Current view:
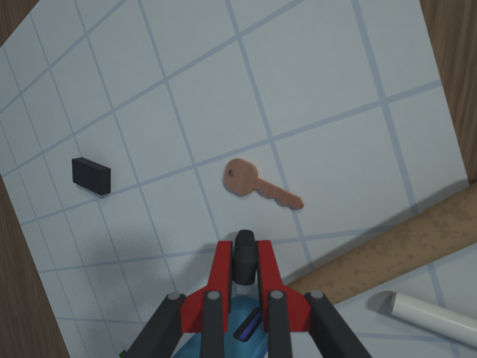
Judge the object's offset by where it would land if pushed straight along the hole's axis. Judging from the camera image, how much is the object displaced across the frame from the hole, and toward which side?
5.5 mm toward the left

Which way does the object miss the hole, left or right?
left

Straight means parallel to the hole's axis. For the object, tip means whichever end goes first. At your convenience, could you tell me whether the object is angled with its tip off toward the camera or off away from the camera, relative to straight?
Toward

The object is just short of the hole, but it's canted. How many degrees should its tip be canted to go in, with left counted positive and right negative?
-4°

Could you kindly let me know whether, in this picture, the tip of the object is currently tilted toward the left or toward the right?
The tip is tilted toward the left.

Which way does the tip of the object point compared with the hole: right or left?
Left

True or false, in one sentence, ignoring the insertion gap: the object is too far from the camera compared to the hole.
True, it is too far from the camera.

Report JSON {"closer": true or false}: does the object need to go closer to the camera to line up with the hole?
{"closer": true}

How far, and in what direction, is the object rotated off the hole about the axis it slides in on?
30 degrees counterclockwise

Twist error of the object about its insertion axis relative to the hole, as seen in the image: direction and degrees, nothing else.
counterclockwise 30°
